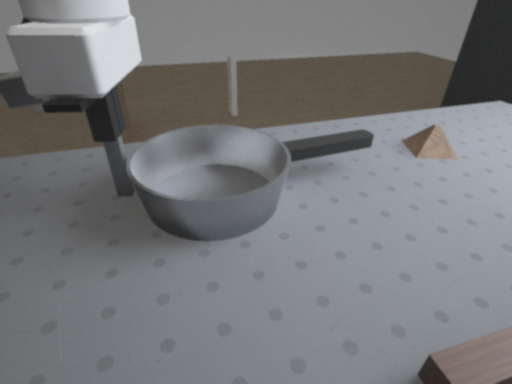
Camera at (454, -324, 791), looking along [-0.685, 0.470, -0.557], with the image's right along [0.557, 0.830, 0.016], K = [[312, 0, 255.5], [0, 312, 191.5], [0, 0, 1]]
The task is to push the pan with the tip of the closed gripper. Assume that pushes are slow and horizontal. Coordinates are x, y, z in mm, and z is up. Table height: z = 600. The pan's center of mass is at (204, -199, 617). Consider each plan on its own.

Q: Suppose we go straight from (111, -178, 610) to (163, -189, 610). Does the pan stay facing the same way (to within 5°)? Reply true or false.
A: true

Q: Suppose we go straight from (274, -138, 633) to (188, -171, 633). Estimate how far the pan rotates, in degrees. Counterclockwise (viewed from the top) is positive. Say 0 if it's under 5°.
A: 29

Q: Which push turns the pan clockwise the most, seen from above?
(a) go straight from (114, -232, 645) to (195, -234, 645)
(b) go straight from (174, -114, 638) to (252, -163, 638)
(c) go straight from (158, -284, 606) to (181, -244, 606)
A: (b)
